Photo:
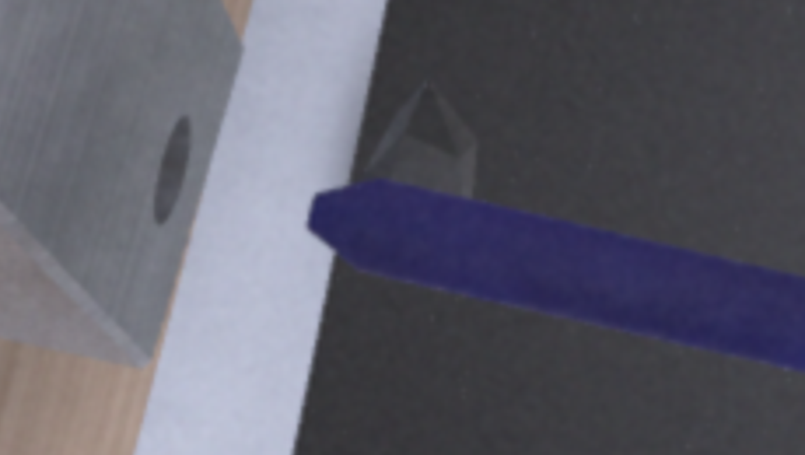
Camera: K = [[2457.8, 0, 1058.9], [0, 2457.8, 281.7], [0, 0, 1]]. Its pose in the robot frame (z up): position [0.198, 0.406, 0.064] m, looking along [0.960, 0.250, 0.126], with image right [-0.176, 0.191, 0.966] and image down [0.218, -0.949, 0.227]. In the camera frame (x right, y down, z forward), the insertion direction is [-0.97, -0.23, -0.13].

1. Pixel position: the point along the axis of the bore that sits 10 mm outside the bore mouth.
(347, 210)
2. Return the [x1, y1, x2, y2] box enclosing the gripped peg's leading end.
[306, 192, 318, 230]
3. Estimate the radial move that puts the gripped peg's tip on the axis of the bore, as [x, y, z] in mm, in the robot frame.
[1.3, 0.8, 0.0]
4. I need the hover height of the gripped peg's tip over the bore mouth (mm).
8.4
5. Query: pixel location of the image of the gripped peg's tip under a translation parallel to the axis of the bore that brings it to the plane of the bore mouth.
(165, 177)
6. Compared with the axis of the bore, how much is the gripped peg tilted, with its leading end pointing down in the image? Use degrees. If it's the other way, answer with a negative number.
0
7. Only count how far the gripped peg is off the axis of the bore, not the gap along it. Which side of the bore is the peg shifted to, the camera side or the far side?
The camera side, 1.5 mm.
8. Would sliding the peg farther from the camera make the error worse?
No
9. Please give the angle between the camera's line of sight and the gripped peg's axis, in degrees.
80
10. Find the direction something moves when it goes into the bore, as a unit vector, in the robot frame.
[0.00, 0.00, -1.00]
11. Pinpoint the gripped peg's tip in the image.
(312, 211)
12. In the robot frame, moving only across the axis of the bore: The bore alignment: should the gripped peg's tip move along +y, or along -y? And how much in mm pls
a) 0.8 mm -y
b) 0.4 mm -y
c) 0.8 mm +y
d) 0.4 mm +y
c
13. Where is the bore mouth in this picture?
(172, 170)
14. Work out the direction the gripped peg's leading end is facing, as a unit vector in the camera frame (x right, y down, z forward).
[-0.97, -0.23, -0.13]
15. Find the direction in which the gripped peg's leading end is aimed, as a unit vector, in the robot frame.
[0.00, 0.00, -1.00]
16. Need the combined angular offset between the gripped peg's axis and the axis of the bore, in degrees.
0
